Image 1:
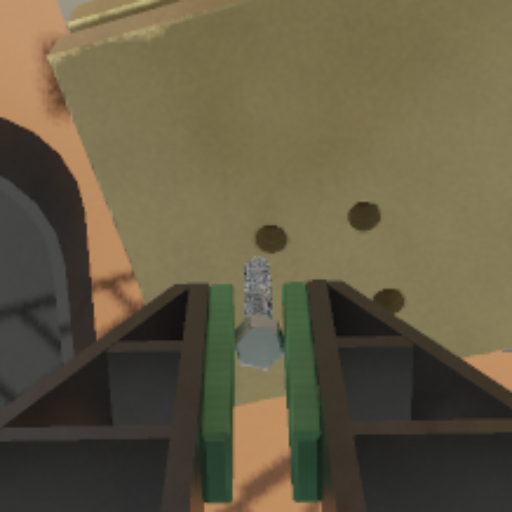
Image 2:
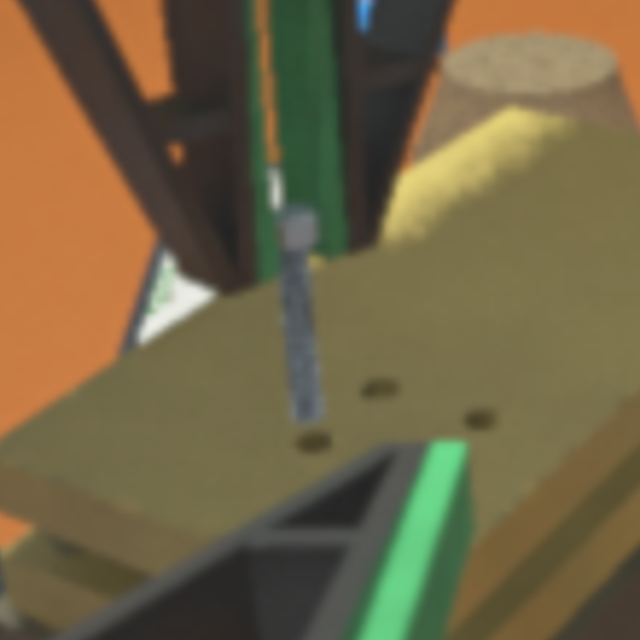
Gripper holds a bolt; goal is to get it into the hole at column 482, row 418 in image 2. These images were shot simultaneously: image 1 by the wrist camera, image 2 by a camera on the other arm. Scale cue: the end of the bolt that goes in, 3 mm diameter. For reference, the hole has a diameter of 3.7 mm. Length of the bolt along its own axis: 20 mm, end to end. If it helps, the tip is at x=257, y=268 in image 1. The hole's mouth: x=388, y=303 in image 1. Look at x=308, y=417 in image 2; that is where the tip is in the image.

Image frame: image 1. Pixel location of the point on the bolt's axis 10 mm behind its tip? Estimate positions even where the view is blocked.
x=258, y=306
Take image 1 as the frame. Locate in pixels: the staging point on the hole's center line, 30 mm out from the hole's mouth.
x=402, y=461
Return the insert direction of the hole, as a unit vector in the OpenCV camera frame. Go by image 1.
[0.09, -0.51, 0.86]
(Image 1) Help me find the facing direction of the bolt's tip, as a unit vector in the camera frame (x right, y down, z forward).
[0.03, -0.43, 0.90]
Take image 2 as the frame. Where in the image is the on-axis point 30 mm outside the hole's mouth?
x=472, y=122
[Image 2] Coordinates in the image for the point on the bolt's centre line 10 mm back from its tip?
x=298, y=315
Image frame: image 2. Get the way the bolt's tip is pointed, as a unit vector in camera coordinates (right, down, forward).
[0.00, 0.90, 0.44]
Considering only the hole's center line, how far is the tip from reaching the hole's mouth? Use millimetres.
3.8 mm
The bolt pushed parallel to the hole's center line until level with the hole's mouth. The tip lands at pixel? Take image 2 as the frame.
x=311, y=453
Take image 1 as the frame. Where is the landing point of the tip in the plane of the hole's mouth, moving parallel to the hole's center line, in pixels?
x=259, y=252
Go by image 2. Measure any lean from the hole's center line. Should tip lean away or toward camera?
away
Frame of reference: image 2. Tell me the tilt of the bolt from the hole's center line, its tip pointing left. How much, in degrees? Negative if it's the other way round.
-1
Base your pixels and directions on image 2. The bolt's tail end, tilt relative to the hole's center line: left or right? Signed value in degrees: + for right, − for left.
-1
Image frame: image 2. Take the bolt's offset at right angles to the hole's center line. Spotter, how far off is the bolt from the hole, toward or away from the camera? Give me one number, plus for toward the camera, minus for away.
+4.1 mm
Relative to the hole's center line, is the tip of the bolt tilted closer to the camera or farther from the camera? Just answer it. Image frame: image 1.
farther
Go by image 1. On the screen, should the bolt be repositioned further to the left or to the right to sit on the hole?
It should be repositioned further to the right.
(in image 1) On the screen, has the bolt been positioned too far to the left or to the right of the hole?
It has been positioned too far to the left.
